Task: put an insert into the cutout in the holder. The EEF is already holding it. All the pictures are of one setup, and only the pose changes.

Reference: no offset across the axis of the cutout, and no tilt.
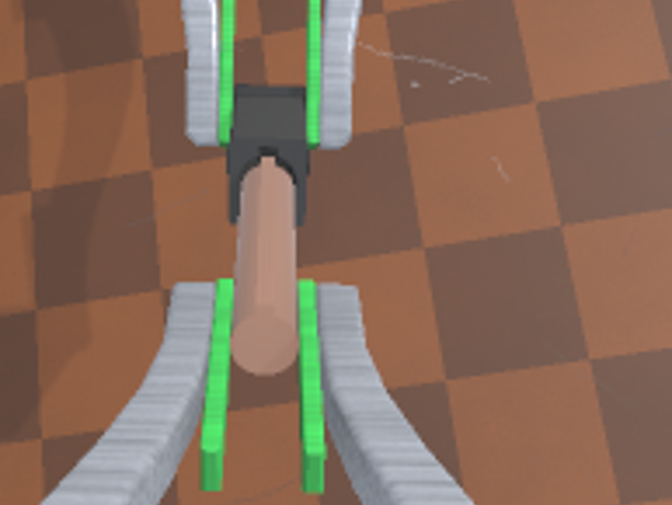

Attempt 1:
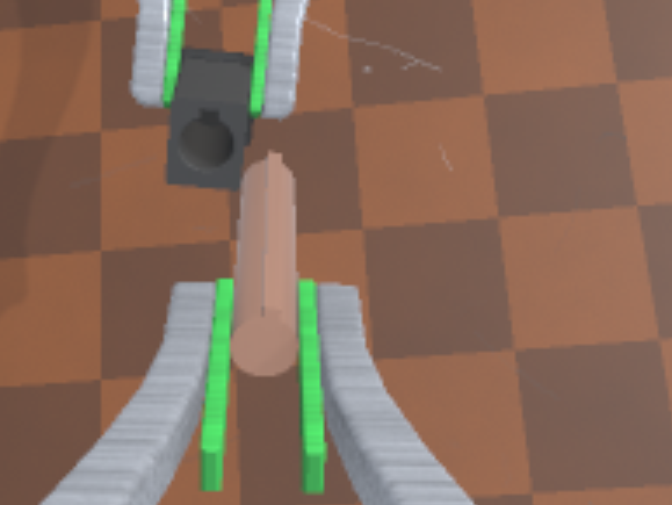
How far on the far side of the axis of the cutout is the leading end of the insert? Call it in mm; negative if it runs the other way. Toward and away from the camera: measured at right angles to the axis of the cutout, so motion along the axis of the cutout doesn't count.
3.4

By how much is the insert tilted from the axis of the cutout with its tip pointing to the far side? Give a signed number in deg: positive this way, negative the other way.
-0.8

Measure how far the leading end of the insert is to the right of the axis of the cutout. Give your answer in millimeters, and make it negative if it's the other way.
11.8

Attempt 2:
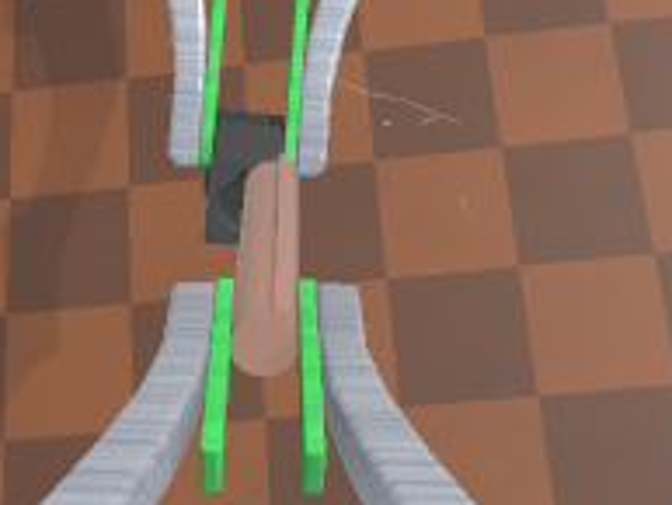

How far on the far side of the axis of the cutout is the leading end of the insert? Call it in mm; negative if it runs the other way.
-8.4

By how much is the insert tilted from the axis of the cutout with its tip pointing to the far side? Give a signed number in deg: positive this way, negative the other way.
-2.5

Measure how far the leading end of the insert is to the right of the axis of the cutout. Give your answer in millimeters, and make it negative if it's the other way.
5.0

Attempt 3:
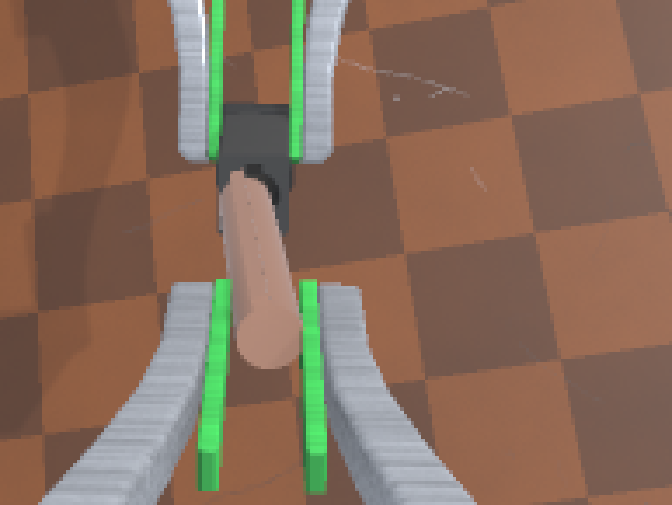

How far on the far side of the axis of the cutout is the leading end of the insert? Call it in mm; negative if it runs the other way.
-6.0

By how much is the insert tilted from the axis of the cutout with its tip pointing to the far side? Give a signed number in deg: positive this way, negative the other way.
4.0

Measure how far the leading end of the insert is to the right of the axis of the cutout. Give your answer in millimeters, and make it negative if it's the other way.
-1.5

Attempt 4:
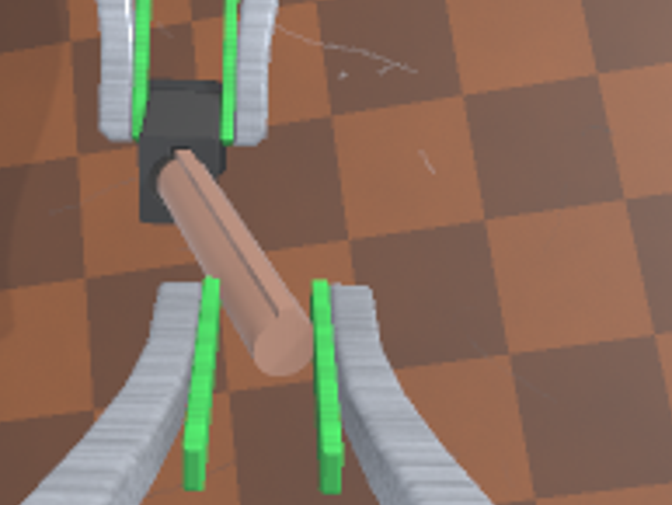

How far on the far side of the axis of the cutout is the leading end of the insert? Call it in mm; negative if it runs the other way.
-1.4

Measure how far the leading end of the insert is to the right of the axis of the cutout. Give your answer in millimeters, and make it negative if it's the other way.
1.0

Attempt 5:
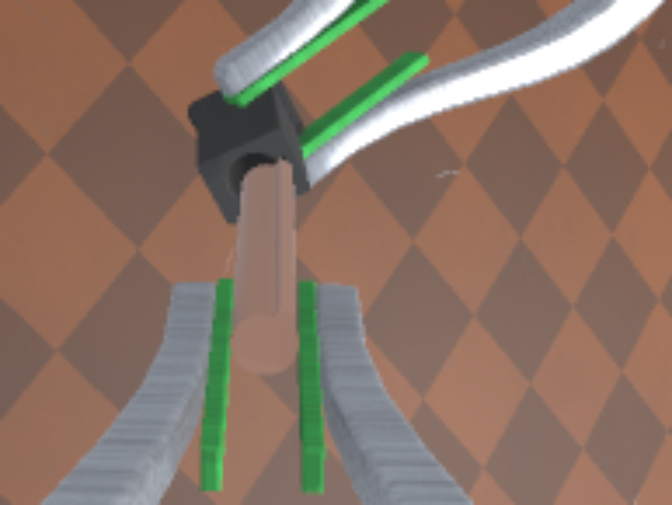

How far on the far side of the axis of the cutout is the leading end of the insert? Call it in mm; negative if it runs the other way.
-0.6

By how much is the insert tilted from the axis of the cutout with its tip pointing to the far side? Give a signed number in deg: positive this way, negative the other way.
4.8

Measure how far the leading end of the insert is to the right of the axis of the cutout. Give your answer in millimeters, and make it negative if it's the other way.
2.0
